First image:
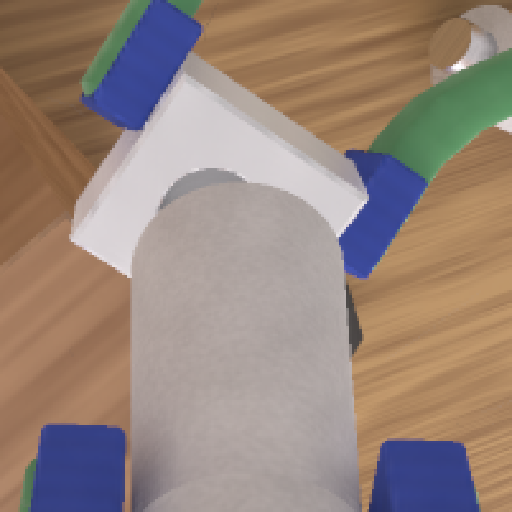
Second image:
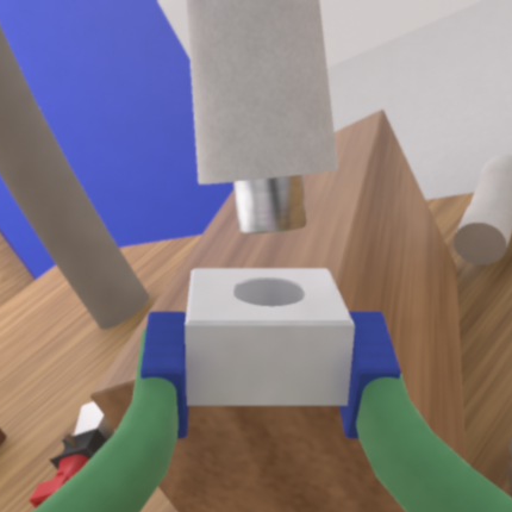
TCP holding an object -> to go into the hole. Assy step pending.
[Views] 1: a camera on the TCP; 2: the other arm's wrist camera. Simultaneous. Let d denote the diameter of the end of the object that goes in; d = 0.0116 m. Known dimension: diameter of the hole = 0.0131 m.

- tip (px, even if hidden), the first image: (235, 231)
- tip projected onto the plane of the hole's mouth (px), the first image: (230, 195)
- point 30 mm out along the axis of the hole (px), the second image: (274, 123)
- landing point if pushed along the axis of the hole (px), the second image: (270, 299)

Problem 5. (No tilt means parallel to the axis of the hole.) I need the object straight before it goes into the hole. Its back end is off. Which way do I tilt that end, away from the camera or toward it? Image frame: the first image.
Toward the camera.

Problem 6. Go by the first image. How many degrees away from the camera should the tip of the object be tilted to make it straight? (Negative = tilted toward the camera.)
12.7°
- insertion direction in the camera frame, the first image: [0.00, -0.43, 0.90]

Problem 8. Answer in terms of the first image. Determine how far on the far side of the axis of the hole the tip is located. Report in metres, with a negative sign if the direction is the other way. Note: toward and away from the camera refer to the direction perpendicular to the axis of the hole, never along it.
-0.0029
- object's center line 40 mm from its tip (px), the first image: (243, 468)

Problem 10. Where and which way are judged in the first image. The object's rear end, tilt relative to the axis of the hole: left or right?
left

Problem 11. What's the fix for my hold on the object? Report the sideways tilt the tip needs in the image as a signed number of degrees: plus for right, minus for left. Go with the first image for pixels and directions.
-3.2°
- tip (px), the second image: (272, 229)
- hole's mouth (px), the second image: (269, 291)
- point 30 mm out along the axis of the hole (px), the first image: (220, 315)
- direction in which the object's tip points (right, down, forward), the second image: [0.10, 0.98, 0.18]
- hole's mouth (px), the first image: (211, 220)

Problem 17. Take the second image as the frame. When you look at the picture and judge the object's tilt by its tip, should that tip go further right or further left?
The tip should go further left.
